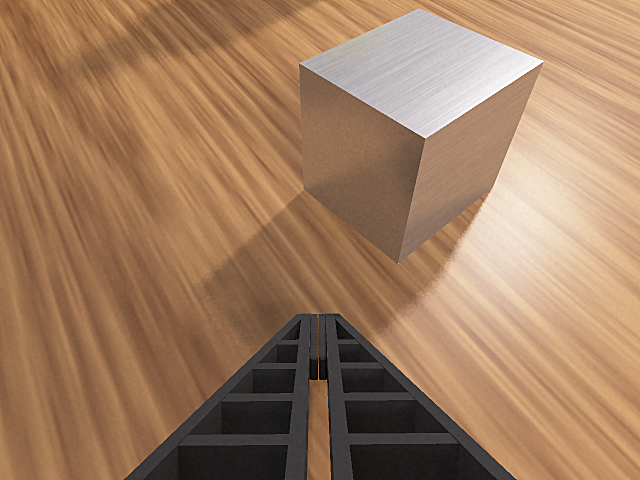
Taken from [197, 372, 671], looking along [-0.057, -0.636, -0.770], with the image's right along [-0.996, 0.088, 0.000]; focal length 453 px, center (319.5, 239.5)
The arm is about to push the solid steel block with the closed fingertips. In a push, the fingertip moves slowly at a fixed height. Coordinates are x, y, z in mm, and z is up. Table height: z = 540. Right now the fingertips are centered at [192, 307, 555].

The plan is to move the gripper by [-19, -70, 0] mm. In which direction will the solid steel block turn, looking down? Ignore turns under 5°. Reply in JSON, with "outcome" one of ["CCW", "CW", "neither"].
{"outcome": "CW"}

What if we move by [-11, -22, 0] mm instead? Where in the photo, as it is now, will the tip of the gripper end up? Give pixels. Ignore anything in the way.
[346, 260]

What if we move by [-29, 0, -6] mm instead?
[413, 324]

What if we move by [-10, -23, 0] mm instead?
[343, 257]

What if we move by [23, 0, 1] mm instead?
[237, 328]

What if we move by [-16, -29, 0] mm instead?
[360, 242]
